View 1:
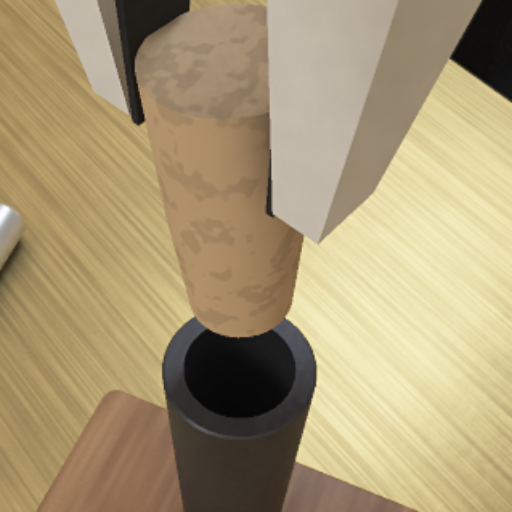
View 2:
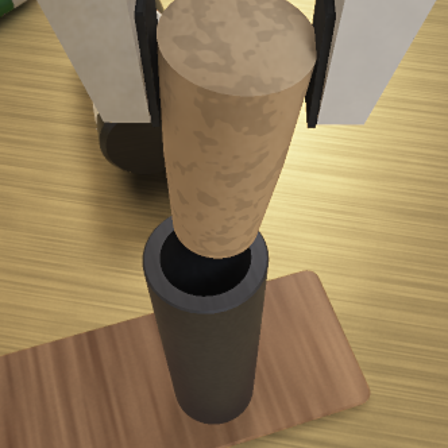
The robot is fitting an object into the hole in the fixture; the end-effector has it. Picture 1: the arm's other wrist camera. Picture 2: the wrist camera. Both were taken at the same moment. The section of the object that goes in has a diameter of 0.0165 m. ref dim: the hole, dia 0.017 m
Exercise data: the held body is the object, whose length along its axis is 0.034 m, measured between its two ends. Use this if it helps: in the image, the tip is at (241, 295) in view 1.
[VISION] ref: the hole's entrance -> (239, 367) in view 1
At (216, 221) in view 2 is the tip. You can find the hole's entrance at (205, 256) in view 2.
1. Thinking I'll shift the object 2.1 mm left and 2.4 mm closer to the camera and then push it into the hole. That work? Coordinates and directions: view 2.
No. That move goes the wrong way. Tilt the object's top 5° left, pivoting on its tip. Move the object 2.1 mm left and 2.4 mm farther from the camera. Then slide it straight in.
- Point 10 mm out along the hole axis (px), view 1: (241, 331)
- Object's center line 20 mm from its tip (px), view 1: (235, 177)
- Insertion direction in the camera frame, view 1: [0.00, 0.45, 0.89]
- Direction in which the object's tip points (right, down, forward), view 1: [0.06, 0.51, 0.86]
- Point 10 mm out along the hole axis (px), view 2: (203, 224)
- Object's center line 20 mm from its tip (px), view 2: (227, 130)
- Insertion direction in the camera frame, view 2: [0.00, 0.45, 0.89]
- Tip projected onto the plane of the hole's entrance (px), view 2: (217, 267)
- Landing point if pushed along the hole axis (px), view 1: (238, 349)
